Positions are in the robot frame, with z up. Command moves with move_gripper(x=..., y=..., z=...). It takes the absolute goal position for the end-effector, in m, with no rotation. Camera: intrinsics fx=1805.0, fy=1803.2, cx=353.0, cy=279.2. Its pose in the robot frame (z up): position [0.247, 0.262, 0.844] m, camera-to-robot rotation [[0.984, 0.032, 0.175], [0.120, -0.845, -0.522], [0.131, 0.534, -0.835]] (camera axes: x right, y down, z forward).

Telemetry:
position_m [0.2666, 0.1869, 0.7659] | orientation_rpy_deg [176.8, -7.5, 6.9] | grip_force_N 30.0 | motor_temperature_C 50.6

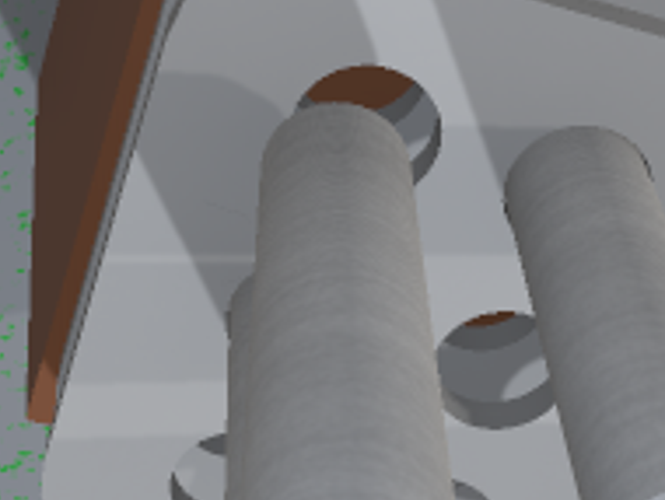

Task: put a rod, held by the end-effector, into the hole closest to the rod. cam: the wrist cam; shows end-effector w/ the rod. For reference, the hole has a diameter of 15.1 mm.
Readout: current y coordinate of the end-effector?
0.1869
